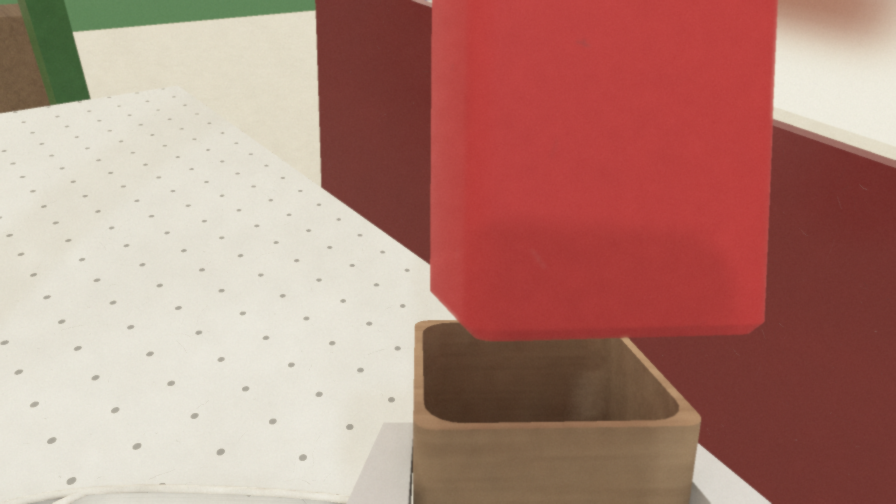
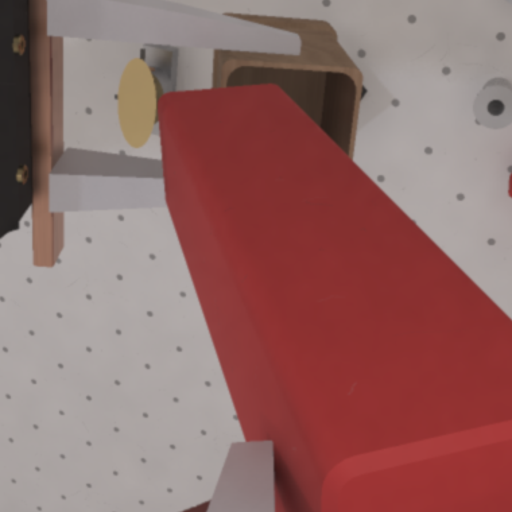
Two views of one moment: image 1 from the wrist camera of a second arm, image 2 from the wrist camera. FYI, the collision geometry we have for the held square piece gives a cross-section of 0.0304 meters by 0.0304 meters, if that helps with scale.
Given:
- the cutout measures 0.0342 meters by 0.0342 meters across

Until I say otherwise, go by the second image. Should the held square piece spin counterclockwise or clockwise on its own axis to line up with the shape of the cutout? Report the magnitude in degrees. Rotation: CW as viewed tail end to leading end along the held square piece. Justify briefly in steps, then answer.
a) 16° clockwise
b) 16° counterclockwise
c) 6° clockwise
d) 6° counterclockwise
Across its leading end, its midline runs from (165, 152) to (278, 140)
Matched to the cutout, that would run from (165, 146) to (277, 146)
So it's rolled about 6° counterclockwise
Answer: c
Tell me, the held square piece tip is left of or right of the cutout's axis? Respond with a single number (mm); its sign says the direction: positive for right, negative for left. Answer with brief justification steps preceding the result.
Leading end at (223, 146), cutout at (288, 132)
Gap along the axis ≈ 14.6 mm
Pushed straight in, it lands at (222, 128)
Its miss has a component of 64.4 px left
Scale that way ≈ 3.77 px/mm
Offset = 64.4 / 3.77 = 17.1 mm
Answer: -17.1
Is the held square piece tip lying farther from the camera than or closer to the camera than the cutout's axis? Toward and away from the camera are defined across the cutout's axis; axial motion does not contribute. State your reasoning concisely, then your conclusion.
The second image: leading end at (223, 146), cutout at (288, 132)
The first image: leading end at (570, 312), cutout at (533, 362)
Let g be the gap along the axis, d the offset away from the second image's camera, and s the offset to the right in the second image
s ≈ -17.1 mm
In the second image it looks -1.2 mm out along the axis: 0.32 g + 0.94 d + 0.12 s = -1.2
In the first image it looks 6.2 mm out along the axis: 0.91 g + 0.18 d + 0.37 s = 6.2
Solving: g = 14.6 mm, d = -4.1 mm
Answer: Closer
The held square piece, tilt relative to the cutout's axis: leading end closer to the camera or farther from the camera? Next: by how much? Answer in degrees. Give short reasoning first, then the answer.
If it were straight, the held square piece would be seen about 19° from end-on
It's seen about 22° from end-on
Its tail end leans 22 - 19 = 3° farther from the camera, so its leading end points closer to the camera
Answer: 3° closer
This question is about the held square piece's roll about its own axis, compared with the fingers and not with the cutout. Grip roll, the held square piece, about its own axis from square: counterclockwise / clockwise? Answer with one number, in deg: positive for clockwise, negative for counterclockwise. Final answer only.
0
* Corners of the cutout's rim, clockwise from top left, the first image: (422, 322), (606, 322), (693, 419), (424, 423)
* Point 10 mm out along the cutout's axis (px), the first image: (537, 301)
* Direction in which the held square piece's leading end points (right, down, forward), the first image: [-0.01, 1.00, 0.06]
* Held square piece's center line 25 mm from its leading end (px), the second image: (245, 184)
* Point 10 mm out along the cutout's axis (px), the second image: (291, 144)
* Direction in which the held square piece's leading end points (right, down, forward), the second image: [-0.30, -0.40, 0.87]
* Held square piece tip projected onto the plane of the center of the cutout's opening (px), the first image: (561, 423)
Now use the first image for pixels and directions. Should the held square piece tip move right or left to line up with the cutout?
Left
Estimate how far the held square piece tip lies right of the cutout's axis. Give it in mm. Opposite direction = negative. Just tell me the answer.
4.4
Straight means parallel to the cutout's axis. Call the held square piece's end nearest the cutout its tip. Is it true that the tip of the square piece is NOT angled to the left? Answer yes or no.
yes
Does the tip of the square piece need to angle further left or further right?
Further left
